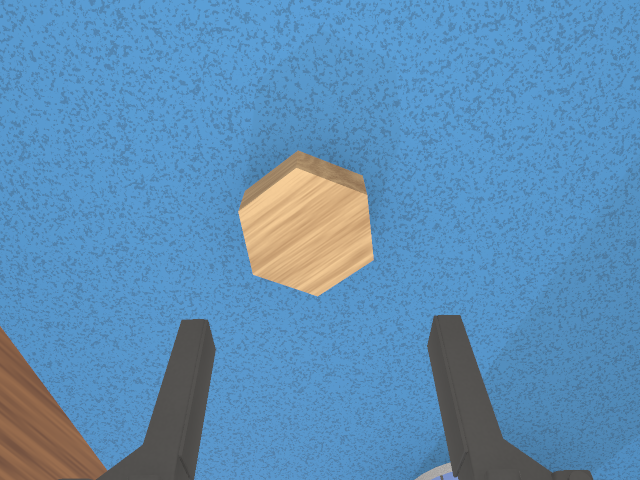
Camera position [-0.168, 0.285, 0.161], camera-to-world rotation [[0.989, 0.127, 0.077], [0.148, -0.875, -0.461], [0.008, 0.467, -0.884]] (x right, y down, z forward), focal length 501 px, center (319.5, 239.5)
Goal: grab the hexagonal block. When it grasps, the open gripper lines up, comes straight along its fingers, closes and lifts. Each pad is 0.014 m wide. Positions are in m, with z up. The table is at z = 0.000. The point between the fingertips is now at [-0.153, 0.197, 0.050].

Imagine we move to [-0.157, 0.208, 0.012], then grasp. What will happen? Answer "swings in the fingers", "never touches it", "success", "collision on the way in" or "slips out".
success

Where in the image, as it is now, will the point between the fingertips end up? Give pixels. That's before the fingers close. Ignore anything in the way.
[314, 236]
